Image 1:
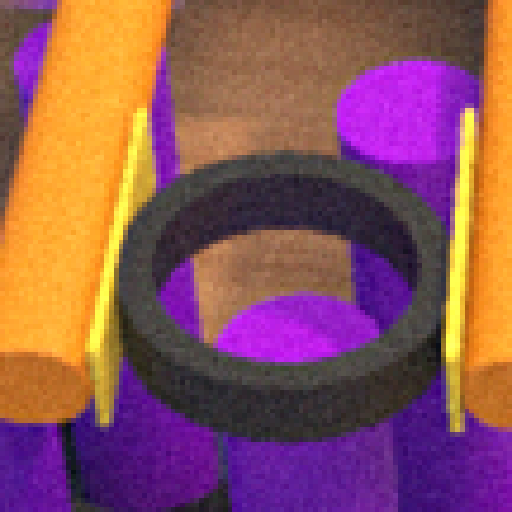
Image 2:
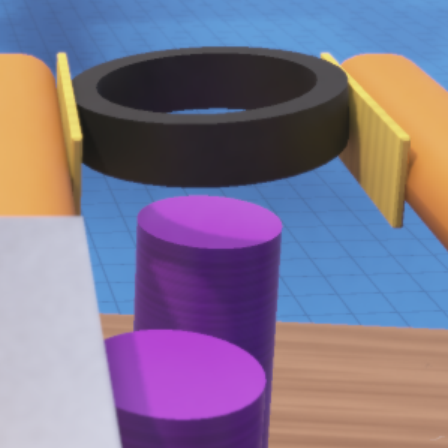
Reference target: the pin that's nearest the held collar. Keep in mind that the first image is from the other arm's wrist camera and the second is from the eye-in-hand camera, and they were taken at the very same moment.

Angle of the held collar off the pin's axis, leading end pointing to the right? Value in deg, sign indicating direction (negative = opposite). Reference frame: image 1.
-4.5

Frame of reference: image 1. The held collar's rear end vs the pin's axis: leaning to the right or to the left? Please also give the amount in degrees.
4.5° right

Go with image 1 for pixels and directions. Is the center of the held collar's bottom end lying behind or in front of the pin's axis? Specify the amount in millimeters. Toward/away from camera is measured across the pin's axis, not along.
3.9 mm in front

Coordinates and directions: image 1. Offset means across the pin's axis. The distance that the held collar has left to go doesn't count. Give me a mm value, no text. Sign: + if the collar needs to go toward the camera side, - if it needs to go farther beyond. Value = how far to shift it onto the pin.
-3.9
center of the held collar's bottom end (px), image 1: (286, 320)
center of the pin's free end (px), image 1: (298, 353)
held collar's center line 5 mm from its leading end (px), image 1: (285, 280)
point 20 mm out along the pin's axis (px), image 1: (280, 190)
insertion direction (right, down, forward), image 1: [0.10, 0.85, 0.51]
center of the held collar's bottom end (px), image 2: (207, 140)
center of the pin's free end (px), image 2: (209, 220)
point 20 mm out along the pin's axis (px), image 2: (217, 44)
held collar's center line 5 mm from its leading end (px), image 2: (205, 97)
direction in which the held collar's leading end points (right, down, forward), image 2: [0.08, 0.96, 0.28]
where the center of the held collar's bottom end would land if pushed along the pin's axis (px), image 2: (204, 207)
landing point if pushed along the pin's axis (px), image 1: (293, 384)

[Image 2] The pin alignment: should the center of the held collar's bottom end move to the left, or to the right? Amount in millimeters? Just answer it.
0.6 mm right
